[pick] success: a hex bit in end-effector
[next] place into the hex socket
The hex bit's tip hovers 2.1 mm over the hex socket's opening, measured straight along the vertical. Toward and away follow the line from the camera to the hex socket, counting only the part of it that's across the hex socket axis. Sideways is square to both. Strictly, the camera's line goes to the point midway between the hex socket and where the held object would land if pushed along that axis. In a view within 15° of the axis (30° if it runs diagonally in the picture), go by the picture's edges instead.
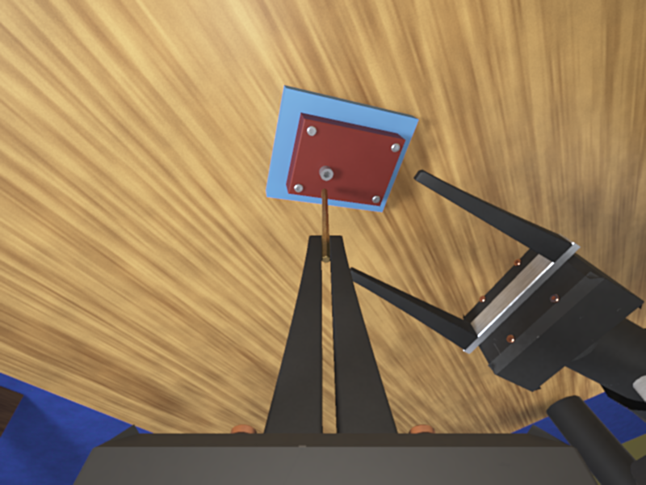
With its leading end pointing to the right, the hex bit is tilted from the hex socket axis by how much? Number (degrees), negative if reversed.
9.2
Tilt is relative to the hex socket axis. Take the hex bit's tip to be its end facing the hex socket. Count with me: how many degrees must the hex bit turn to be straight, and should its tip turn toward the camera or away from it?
7.1 degrees, toward the camera.
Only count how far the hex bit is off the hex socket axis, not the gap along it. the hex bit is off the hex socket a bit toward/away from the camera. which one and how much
away, 8.2 mm
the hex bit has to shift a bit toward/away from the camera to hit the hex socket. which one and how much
toward, 8.2 mm
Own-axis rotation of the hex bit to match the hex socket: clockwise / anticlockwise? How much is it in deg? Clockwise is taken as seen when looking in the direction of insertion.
Can't tell exactly from this view: probably between 33.0° clockwise and 7.0° anticlockwise. A closer look or another angle would help.
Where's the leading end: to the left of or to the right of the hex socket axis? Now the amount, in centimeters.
Left, 0.57 cm
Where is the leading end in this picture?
(324, 191)
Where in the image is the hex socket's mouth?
(326, 174)
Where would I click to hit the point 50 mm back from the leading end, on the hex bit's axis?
(325, 232)
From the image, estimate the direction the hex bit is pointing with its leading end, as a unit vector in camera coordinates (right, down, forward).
[0.00, -0.55, 0.84]
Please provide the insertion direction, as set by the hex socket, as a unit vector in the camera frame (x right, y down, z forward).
[-0.20, -0.57, 0.79]
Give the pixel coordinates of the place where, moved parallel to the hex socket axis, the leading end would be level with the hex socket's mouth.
(323, 189)
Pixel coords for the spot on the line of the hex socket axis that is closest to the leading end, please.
(327, 176)
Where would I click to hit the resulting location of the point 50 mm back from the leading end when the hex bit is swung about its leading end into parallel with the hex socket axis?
(344, 235)
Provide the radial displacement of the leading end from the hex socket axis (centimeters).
1.00 cm
